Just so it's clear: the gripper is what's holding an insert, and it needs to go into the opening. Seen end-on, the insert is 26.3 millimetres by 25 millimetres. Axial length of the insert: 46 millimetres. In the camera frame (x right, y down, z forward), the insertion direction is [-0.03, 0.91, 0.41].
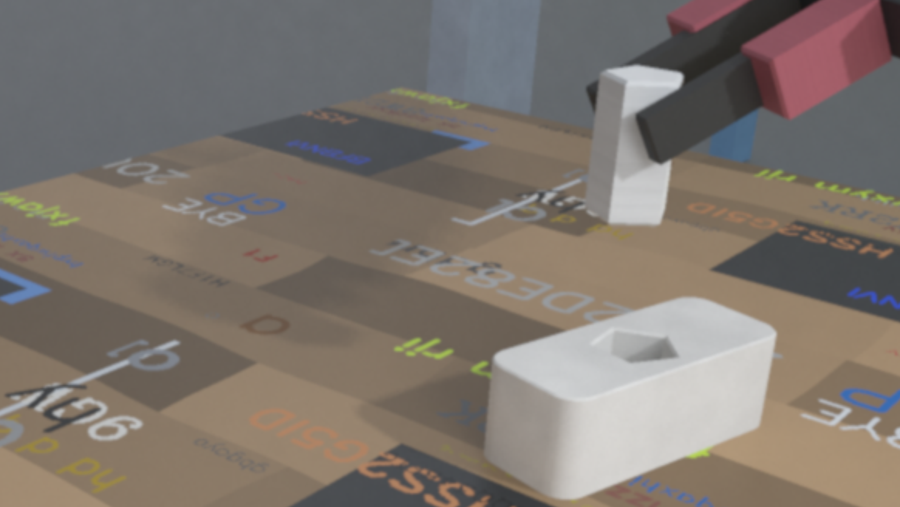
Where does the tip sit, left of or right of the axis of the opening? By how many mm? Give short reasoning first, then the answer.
Tip at (626, 215), opening at (635, 345)
Gap along the axis ≈ 41.3 mm
Pushed straight in, it lands at (611, 331)
Its miss has a component of 25.9 px left
Scale that way ≈ 3.06 px/mm
Offset = 25.9 / 3.06 = 8.5 mm
Answer: Left, 8.5 mm
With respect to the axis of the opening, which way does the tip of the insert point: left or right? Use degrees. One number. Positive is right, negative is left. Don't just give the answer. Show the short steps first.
Tip at (626, 215)
30 mm back along its center line: (638, 125)
If it were straight, that would be at (638, 125)
The difference has a component of 0.0 px right
At about 3.23 px/mm, that's 0.0 / 3.23 = 0.0 mm
Its upper end leans asin(0.0 / 30) = 0° that way
Answer: 0
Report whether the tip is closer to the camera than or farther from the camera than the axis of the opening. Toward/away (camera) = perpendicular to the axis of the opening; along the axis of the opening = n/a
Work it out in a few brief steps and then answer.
Tip at (626, 215), opening at (635, 345)
Gap along the axis ≈ 41.3 mm
Pushed straight in, it lands at (611, 331)
Its miss has a component of 10.2 px farther from the camera
Scale that way ≈ 1.16 px/mm
Offset = 10.2 / 1.16 = 8.8 mm
Answer: Farther
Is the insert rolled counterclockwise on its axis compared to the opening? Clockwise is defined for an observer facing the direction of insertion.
No
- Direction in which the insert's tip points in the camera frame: [-0.03, 0.91, 0.41]
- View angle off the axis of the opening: 67°
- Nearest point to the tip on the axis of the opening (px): (652, 226)
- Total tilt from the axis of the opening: 0°
